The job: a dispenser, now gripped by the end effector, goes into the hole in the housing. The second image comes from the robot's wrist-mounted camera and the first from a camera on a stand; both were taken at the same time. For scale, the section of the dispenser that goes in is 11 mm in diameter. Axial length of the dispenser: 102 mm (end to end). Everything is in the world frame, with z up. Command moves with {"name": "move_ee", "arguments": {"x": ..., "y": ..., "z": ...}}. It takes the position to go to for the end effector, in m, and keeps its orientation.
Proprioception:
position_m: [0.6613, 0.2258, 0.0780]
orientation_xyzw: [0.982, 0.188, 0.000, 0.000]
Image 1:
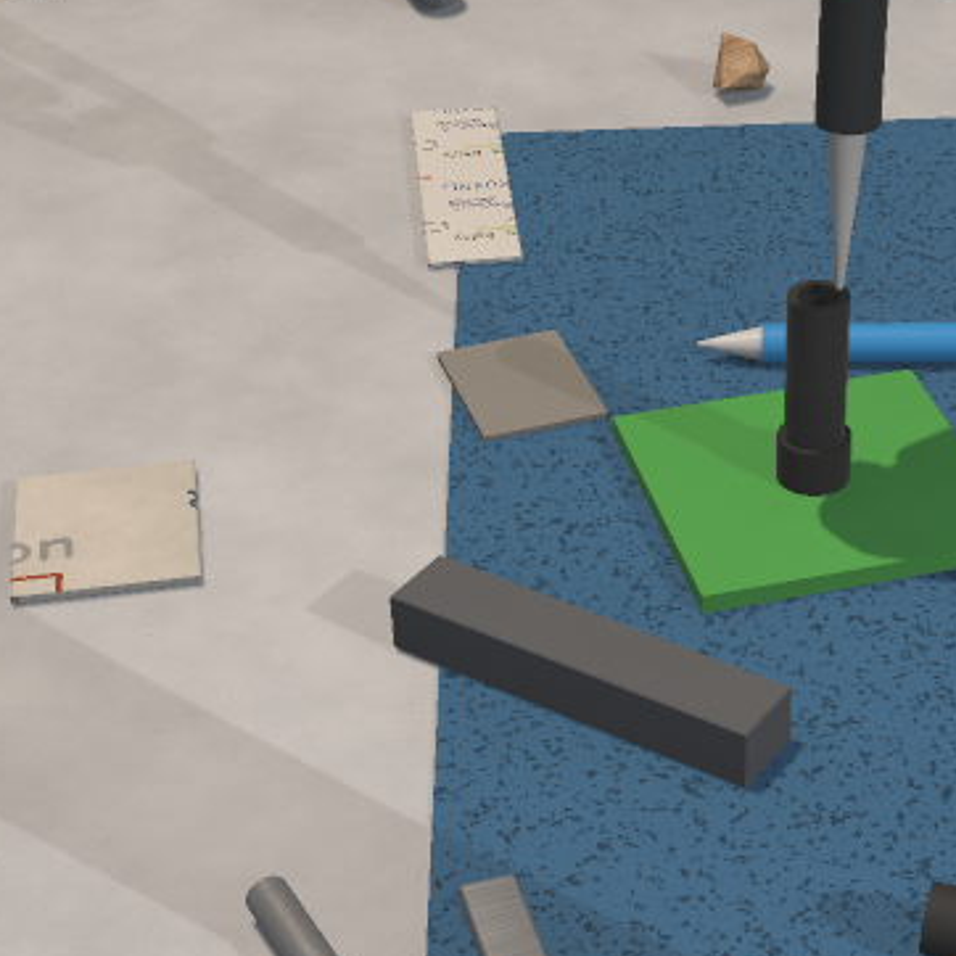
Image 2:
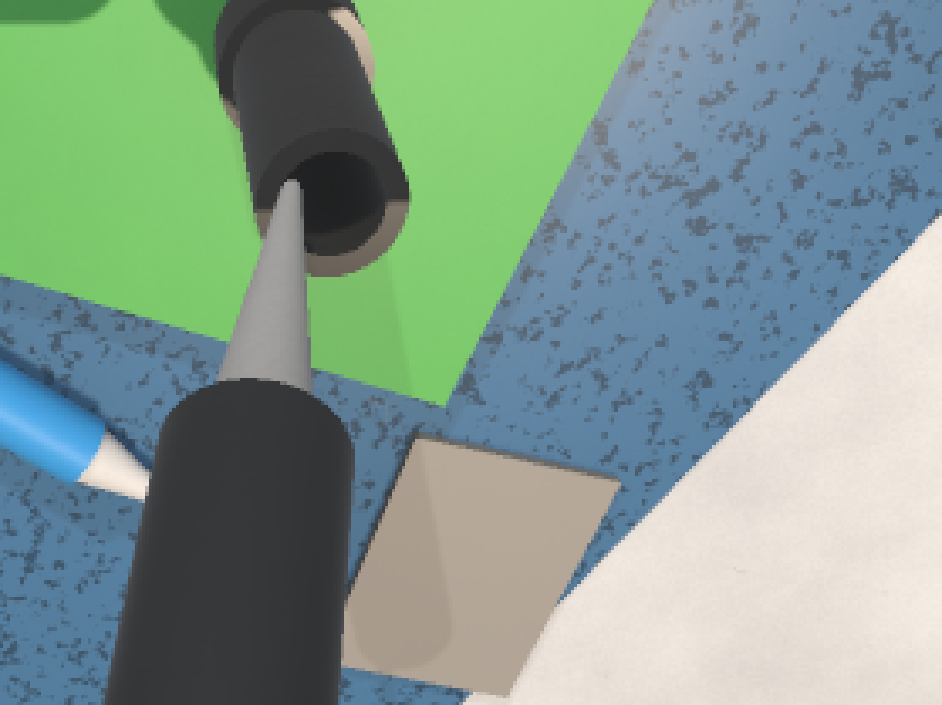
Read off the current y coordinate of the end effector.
0.2258
